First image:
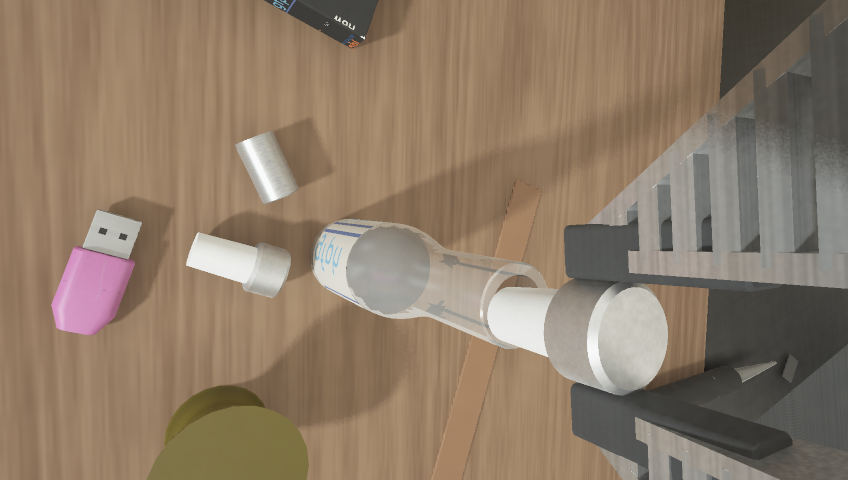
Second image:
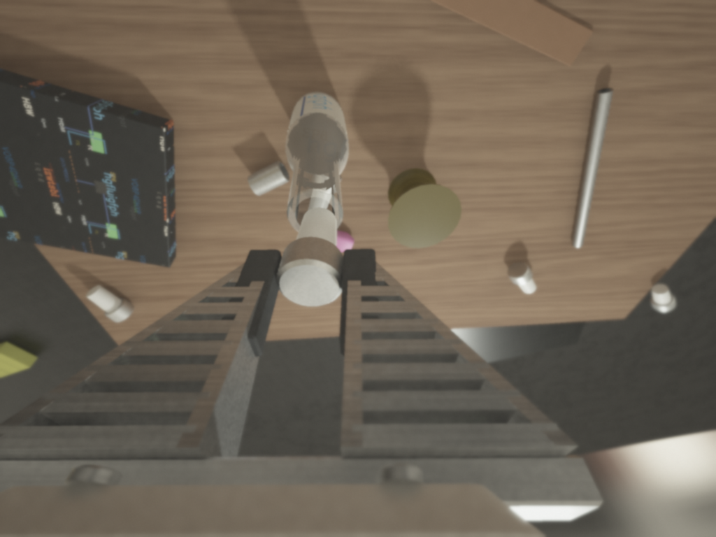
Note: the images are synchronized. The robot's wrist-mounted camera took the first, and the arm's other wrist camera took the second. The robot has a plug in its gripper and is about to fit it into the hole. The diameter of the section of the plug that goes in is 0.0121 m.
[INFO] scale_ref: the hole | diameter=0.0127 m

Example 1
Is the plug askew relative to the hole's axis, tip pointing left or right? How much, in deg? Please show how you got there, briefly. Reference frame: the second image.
Tip at (319, 222)
20 mm back along its center line: (313, 263)
If it were straight, that would be at (319, 262)
The difference has a component of 6.1 px left
At about 3.69 px/mm, that's 6.1 / 3.69 = 1.7 mm
Its rear end leans asin(1.7 / 20) = 5° that way, so its tip points right
=> right, 5 deg
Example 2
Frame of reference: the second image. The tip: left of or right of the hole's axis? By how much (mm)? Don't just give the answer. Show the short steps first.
Tip at (319, 222), hole at (315, 215)
Gap along the axis ≈ 0.6 mm
Pushed straight in, it lands at (319, 221)
Its miss has a component of 4.9 px right
Scale that way ≈ 3.15 px/mm
Offset = 4.9 / 3.15 = 1.6 mm
=> right, 1.6 mm
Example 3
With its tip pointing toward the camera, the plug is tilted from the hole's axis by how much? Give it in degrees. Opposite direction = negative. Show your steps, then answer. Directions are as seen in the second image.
If it were straight, the plug would be seen about 33° from end-on
It's seen about 35° from end-on
Its rear end leans 35 - 33 = 2° away from the camera, so its tip points toward the camera
=> +2
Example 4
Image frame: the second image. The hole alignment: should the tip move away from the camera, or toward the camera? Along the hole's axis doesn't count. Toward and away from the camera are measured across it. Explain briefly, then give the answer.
The second image: tip at (319, 222), hole at (315, 215)
The first image: tip at (509, 314), hole at (517, 305)
Let g be the gap along the axis, d the offset away from the second image's camera, and s the offset to the right in the second image
s ≈ 1.6 mm
In the second image it looks 2.1 mm out along the axis: 0.52 g + 0.85 d - 0.01 s = 2.1
In the first image it looks -0.9 mm out along the axis: 0.66 g - 0.73 d + 0.16 s = -0.9
Solving: g = 0.6 mm, d = 2.1 mm
=> toward
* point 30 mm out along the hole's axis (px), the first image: (649, 344)
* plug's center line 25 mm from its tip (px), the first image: (611, 334)
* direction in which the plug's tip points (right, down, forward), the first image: [-0.47, 0.02, 0.88]
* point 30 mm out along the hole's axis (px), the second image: (312, 279)
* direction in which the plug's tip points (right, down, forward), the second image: [0.00, -0.67, 0.74]
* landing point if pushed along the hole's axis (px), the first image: (508, 313)
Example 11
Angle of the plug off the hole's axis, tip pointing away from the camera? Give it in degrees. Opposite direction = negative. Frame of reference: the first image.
+2
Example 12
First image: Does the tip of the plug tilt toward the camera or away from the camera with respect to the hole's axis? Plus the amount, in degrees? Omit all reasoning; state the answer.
away, 2 deg
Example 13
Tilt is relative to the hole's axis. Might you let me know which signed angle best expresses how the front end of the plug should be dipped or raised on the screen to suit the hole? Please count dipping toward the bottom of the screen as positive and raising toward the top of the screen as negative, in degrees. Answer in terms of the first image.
-4°
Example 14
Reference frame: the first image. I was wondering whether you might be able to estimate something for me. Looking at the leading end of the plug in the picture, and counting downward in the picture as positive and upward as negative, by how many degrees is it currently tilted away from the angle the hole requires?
+4°
